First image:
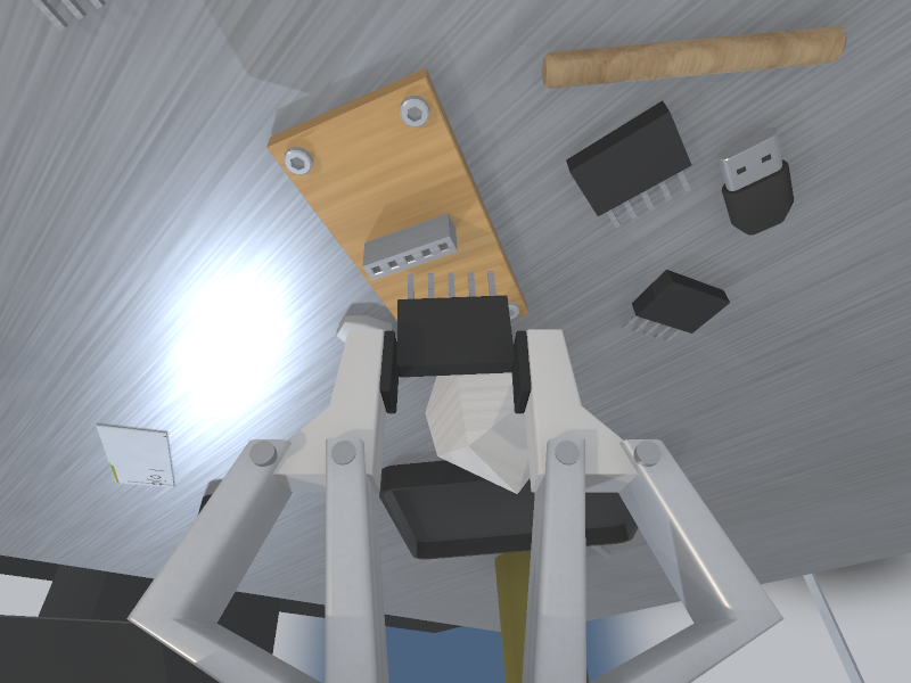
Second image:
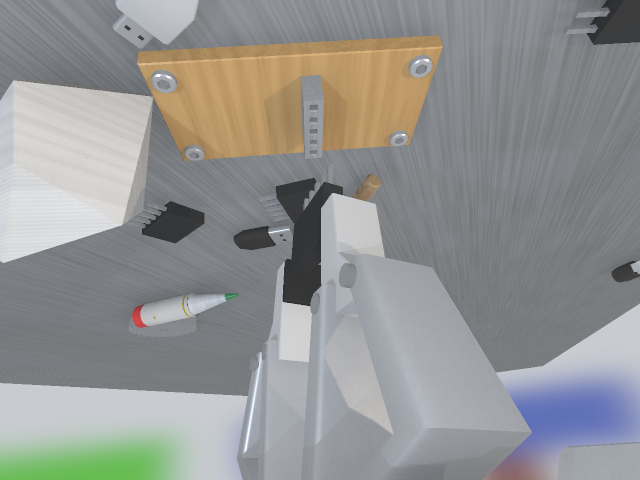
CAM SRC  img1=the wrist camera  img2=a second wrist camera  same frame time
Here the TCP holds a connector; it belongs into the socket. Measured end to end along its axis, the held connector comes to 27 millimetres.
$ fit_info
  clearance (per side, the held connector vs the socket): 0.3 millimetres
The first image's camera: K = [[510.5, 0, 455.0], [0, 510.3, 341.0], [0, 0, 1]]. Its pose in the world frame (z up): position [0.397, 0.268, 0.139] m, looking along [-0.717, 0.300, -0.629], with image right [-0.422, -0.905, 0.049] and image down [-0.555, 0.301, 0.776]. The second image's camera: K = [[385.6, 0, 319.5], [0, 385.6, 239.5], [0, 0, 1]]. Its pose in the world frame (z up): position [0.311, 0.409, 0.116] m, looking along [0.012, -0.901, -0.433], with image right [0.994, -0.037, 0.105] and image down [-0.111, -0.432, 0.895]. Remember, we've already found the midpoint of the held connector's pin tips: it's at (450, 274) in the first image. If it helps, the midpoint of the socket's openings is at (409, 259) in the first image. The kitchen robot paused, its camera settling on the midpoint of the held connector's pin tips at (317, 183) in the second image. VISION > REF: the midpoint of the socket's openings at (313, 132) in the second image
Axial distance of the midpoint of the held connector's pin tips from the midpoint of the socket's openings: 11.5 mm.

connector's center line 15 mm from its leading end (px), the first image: (453, 324)
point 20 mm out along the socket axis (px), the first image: (409, 313)
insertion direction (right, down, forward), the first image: [-0.05, -0.78, 0.63]
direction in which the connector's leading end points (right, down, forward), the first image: [-0.05, -0.86, 0.51]
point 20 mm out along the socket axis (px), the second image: (320, 185)
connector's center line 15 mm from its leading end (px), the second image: (315, 222)
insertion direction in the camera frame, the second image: [-0.10, -0.90, 0.43]
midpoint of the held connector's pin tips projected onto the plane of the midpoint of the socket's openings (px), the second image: (314, 155)
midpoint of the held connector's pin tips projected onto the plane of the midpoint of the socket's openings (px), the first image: (448, 244)
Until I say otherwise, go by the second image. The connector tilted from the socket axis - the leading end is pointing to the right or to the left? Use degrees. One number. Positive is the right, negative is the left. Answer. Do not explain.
8
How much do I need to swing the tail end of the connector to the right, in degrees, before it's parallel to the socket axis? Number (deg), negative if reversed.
8
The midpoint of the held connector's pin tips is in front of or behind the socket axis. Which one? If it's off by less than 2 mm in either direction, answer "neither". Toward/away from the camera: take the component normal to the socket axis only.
behind
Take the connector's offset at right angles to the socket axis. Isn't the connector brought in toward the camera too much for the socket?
No
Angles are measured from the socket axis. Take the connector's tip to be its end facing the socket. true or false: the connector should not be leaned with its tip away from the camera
true
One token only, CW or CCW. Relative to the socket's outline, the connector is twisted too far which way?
CW
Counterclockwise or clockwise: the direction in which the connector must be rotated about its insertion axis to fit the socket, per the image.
counterclockwise
